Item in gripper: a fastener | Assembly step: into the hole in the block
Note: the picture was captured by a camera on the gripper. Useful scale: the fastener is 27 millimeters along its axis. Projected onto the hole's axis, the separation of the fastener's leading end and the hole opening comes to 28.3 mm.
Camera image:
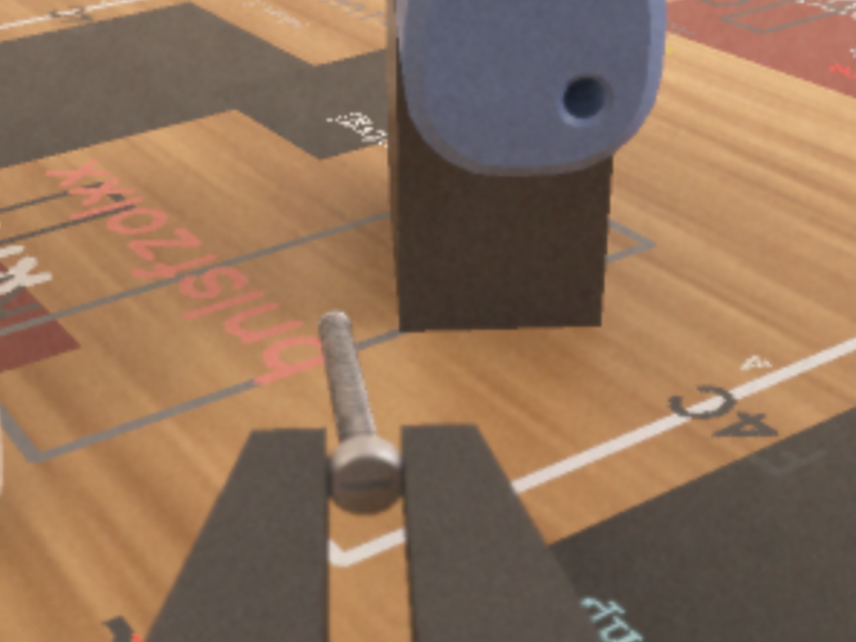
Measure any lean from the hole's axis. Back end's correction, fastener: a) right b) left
b

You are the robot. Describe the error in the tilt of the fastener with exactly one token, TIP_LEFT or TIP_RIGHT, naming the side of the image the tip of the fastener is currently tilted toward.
TIP_LEFT

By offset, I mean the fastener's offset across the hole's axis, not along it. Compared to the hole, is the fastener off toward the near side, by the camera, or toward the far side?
Toward the far side, 4 mm.

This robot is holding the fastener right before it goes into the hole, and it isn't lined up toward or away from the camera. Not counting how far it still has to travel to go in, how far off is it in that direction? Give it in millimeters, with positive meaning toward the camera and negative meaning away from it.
-4 mm

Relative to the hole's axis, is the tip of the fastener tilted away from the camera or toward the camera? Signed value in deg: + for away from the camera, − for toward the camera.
3
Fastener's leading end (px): (333, 325)
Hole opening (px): (585, 100)
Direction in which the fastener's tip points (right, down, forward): [-0.08, -0.46, 0.88]
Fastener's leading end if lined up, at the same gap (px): (636, 220)
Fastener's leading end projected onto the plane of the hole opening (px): (334, 193)
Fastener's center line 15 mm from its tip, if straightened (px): (333, 418)
